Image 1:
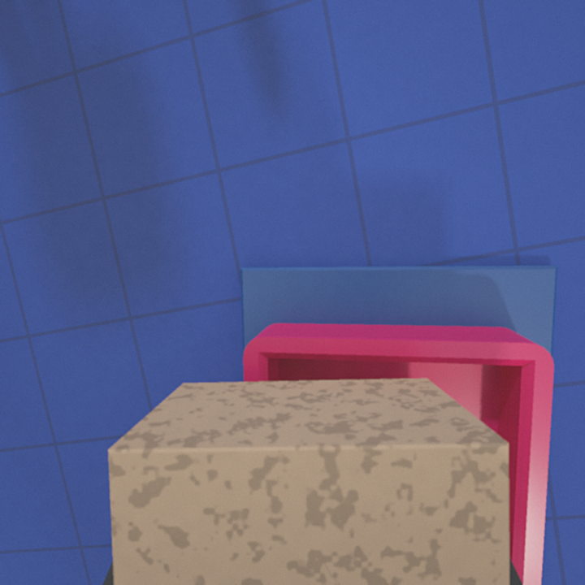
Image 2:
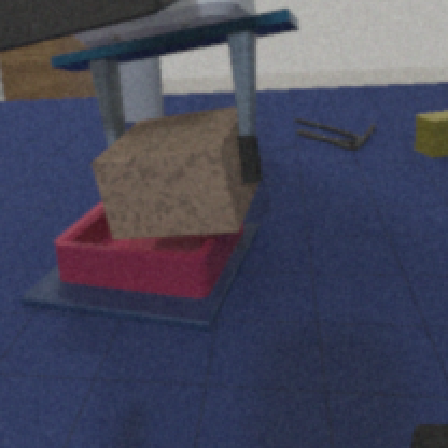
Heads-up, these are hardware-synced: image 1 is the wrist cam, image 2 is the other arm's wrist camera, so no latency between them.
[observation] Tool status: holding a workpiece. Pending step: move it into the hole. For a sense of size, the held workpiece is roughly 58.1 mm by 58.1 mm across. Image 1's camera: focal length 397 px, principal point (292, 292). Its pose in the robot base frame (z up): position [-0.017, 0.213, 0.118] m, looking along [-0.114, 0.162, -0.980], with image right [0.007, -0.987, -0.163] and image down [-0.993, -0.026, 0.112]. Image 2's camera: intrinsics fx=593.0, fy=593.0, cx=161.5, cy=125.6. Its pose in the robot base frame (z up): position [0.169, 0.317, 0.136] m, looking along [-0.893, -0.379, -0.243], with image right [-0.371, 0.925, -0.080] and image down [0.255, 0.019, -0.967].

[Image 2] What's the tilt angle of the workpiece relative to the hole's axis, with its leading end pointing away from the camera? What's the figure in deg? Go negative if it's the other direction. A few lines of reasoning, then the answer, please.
If it were straight, the workpiece would be seen about 68° from end-on
It's seen about 67° from end-on
Its tail end leans 68 - 67 = 1° closer to the camera, so its leading end points farther from the camera
Answer: 1
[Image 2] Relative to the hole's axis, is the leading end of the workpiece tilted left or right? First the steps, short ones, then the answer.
Leading end at (192, 206)
30 mm back along its center line: (177, 147)
If it were straight, that would be at (187, 145)
The difference has a component of 10.3 px left
At about 2.17 px/mm, that's 10.3 / 2.17 = 4.7 mm
Its tail end leans asin(4.7 / 30) = 9° that way, so its leading end points right
Answer: right
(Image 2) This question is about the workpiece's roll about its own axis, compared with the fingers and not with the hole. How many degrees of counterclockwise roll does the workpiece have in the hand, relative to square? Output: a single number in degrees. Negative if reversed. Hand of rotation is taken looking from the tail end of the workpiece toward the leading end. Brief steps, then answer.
Across its leading end, its midline runs from (136, 211) to (251, 201)
Square in the fingers, that would run from (136, 211) to (251, 201)
So it's rolled about 0°
Answer: 0
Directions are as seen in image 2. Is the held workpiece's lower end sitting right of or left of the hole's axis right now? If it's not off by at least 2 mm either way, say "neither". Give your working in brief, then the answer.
Leading end at (192, 206), hole at (153, 217)
Gap along the axis ≈ 6.3 mm
Pushed straight in, it lands at (193, 218)
Its miss has a component of 39.0 px right
Scale that way ≈ 2.08 px/mm
Offset = 39.0 / 2.08 = 18.8 mm
Answer: right
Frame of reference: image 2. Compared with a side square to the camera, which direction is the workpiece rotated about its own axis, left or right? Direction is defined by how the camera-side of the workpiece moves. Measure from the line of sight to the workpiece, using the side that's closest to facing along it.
left
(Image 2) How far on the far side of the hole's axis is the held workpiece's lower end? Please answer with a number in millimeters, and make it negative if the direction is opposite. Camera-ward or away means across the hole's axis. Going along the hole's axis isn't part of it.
-5.1
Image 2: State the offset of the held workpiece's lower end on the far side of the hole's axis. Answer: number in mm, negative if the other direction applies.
-5.1
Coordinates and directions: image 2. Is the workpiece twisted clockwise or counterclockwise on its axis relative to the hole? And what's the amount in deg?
counterclockwise, 1°
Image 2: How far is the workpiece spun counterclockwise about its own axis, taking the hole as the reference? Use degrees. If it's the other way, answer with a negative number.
1
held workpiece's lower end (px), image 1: (307, 499)
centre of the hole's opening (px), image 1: (387, 482)
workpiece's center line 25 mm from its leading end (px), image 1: (309, 576)
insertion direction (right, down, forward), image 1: [0.16, -0.11, 0.98]
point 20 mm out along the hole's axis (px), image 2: (150, 178)
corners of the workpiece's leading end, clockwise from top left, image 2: (156, 186), (262, 176), (238, 232), (113, 240)
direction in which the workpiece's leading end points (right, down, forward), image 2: [0.24, 0.94, 0.26]
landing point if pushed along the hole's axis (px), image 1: (310, 484)
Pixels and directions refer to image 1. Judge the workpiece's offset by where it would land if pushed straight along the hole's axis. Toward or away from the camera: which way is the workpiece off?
Away from the camera
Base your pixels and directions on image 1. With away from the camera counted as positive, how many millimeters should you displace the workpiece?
-2.8 mm
